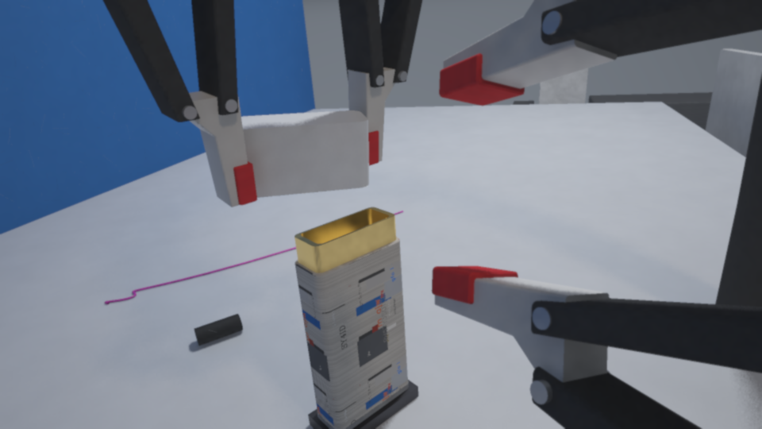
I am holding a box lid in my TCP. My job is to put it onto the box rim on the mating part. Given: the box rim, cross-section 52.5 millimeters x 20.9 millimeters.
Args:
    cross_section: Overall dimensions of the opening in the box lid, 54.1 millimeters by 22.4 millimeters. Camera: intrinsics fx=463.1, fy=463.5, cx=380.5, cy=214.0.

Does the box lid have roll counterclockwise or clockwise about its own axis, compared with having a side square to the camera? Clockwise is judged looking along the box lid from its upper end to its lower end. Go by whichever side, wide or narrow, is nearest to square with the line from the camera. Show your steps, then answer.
Across its lower end, its midline runs from (242, 189) to (365, 178)
Square to the camera, that would run from (242, 187) to (366, 179)
So it's rolled about 4° counterclockwise
Final answer: counterclockwise
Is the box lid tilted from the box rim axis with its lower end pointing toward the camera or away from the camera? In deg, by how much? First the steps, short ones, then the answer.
If it were straight, the box lid would be seen about 73° from end-on
It's seen about 70° from end-on
Its upper end leans 73 - 70 = 3° toward the camera, so its lower end points away from the camera
Final answer: away, 3 degrees
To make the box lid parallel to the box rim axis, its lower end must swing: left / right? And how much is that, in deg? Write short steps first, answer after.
Lower end at (305, 183)
30 mm back along its center line: (300, 119)
If it were straight, that would be at (297, 119)
The difference has a component of 3.7 px right
At about 2.29 px/mm, that's 3.7 / 2.29 = 1.6 mm
Its upper end leans asin(1.6 / 30) = 3° that way, so its lower end points left
Final answer: right, 3 degrees
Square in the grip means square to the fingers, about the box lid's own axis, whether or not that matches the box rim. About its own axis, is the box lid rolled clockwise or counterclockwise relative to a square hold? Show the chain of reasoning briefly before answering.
Across its lower end, its midline runs from (242, 189) to (365, 178)
Square in the fingers, that would run from (249, 199) to (353, 170)
So it's rolled about 27° clockwise
Final answer: clockwise
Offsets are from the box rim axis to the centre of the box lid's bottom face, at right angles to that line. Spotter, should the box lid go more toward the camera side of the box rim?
No
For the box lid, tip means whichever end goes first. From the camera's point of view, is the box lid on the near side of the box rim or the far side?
The near side.
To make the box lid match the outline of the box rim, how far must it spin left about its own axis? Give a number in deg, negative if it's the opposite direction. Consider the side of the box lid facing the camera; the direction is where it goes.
-27
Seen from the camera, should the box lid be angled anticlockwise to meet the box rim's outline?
Yes
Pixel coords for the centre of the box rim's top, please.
(346, 224)
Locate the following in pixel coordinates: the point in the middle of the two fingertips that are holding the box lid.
(307, 176)
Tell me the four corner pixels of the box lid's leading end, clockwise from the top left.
(242, 180), (360, 170), (371, 187), (241, 199)
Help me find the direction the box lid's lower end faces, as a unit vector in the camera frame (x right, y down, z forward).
[0.01, 0.91, 0.40]
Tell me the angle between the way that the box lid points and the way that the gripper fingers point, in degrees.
3 degrees
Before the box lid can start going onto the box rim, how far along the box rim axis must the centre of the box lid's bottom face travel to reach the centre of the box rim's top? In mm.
27.8 mm
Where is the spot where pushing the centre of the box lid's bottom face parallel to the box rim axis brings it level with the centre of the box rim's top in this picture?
(312, 237)
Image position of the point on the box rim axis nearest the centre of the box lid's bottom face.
(341, 173)
